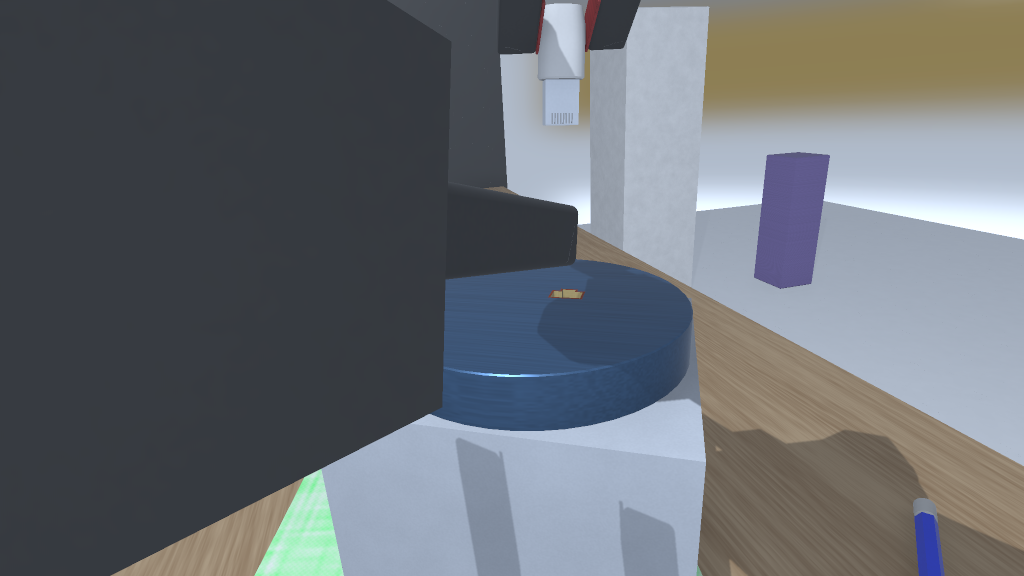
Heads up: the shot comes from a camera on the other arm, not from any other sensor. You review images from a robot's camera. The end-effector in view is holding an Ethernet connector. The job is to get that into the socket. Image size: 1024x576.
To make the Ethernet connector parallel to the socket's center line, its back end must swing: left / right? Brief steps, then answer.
Leading end at (560, 125)
30 mm back along its center line: (561, 31)
If it were straight, that would be at (558, 31)
The difference has a component of 3.3 px right
At about 3.01 px/mm, that's 3.3 / 3.01 = 1.1 mm
Its back end leans asin(1.1 / 30) = 2° that way, so its leading end points left
=> left
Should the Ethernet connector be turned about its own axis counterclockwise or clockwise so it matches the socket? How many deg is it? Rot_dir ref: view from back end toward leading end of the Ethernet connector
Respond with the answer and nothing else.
clockwise, 22°
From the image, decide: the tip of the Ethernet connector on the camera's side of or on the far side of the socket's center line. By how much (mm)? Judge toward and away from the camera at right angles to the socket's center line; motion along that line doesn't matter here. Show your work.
Leading end at (560, 125), socket at (566, 294)
Gap along the axis ≈ 66.6 mm
Pushed straight in, it lands at (564, 301)
Its miss has a component of 6.8 px towards the camera
Scale that way ≈ 0.88 px/mm
Offset = 6.8 / 0.88 = 7.7 mm
=> camera's side, 7.7 mm
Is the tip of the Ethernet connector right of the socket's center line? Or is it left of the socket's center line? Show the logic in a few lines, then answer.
Leading end at (560, 125), socket at (566, 294)
Gap along the axis ≈ 66.6 mm
Pushed straight in, it lands at (564, 301)
Its miss has a component of 2.9 px left
Scale that way ≈ 2.5 px/mm
Offset = 2.9 / 2.5 = 1.2 mm
=> left
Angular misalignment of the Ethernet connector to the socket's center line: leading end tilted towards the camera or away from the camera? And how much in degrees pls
towards, 2°
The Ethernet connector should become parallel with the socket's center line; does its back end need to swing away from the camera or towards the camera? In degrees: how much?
towards, 2°
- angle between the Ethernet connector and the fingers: 57°
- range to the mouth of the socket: 21.4 cm
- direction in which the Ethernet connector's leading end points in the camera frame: [0.01, 0.96, 0.29]
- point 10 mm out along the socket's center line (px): (566, 271)
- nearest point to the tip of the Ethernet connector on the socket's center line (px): (563, 124)
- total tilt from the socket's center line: 3°
